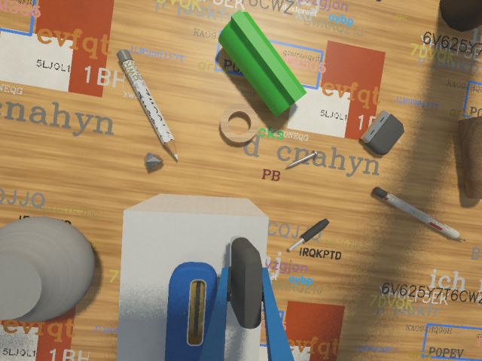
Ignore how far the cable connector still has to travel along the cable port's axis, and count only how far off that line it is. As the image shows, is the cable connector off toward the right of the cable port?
Yes
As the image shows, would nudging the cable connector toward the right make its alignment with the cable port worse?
Yes
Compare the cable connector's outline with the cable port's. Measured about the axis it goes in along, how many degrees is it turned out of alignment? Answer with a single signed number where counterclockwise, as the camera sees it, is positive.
+4 degrees
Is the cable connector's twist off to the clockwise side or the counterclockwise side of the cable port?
counterclockwise
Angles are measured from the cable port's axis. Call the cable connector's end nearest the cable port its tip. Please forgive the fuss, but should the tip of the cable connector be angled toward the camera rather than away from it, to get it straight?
No
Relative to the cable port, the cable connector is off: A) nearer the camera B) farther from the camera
A
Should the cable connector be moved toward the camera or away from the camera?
away from the camera
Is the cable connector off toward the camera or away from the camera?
toward the camera
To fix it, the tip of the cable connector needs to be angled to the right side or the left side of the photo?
It needs to be angled to the right side.
